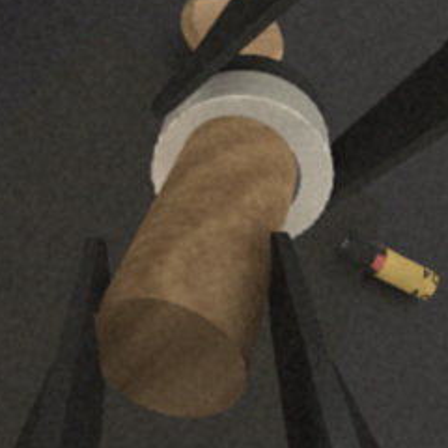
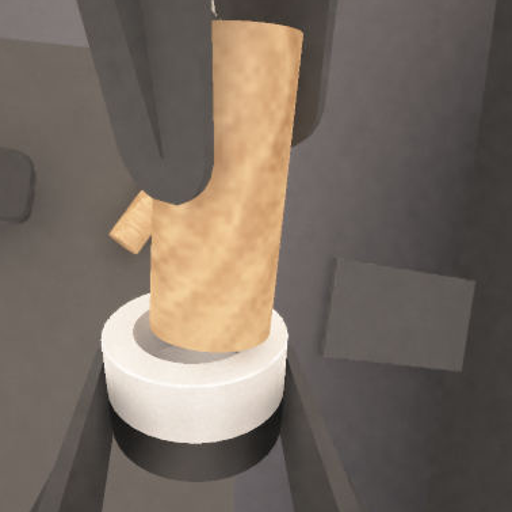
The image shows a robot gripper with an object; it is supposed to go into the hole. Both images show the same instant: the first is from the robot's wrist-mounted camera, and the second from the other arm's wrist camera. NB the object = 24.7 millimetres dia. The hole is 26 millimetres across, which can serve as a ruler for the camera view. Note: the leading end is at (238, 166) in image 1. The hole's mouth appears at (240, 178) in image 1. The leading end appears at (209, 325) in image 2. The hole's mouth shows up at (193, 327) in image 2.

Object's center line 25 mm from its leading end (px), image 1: (210, 239)
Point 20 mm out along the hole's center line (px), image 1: (235, 232)
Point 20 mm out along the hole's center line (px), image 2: (191, 239)
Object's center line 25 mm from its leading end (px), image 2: (217, 203)
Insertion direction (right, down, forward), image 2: [0.04, 0.89, 0.46]
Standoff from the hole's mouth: 2.1 mm
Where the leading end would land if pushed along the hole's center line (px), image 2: (209, 333)
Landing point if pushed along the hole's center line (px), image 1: (238, 161)

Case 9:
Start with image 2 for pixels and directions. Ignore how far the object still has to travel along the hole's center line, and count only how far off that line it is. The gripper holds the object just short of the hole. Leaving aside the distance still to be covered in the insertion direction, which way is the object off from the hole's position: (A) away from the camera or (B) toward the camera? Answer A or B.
B

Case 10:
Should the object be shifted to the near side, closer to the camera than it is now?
No

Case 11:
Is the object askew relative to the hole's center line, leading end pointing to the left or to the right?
Left

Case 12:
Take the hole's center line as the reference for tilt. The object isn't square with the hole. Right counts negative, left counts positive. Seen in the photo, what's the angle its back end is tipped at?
-4°

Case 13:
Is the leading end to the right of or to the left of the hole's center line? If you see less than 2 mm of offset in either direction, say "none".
Right

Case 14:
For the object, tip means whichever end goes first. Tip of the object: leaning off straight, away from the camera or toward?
Toward

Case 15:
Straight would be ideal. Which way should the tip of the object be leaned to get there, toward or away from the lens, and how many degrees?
Away from the lens, 8°

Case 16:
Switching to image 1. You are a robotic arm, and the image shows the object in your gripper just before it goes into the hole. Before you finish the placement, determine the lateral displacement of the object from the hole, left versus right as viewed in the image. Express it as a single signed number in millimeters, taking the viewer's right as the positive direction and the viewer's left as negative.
-0.7 mm
